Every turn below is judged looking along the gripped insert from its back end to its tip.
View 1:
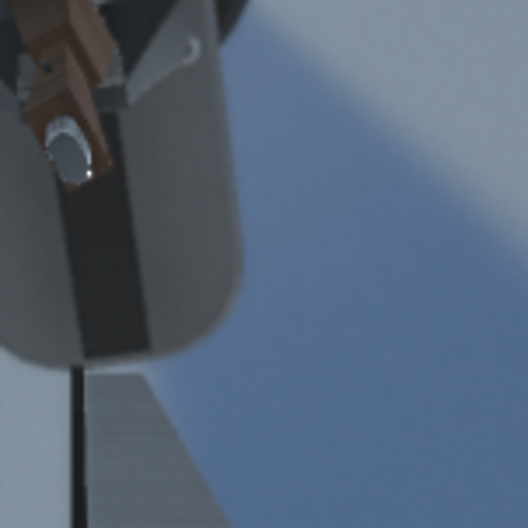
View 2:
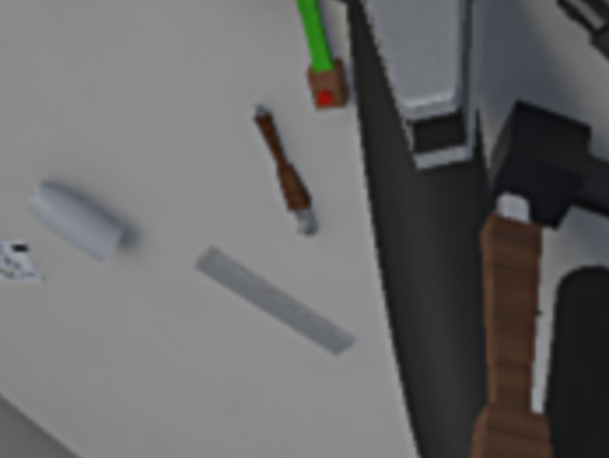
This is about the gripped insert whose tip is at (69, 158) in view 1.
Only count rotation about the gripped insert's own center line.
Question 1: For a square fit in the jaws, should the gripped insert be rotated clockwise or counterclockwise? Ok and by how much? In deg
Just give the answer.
20° counterclockwise

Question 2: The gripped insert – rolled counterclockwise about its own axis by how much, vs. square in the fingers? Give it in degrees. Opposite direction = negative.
-20
